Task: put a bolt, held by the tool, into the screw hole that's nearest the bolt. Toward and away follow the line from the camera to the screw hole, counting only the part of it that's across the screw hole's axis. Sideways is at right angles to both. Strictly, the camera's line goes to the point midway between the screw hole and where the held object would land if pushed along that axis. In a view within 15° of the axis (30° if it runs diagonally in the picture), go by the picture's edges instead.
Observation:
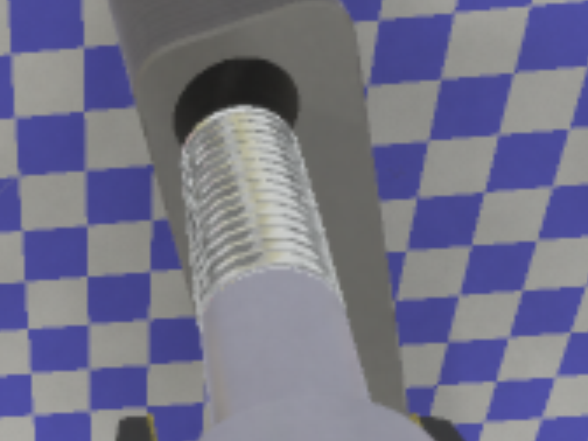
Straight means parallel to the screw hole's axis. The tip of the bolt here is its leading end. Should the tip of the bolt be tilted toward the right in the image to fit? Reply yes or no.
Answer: no

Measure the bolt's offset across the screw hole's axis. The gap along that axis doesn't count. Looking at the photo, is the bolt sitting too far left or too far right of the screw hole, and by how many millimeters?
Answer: Too far left, 2 mm

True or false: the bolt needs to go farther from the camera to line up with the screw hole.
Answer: False

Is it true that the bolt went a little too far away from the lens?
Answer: Yes

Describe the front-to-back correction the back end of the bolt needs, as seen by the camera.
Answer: Leaning away from the camera

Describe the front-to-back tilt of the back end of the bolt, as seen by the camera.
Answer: Leaning toward the camera

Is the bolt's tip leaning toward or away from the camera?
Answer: It's leaning away from the camera.
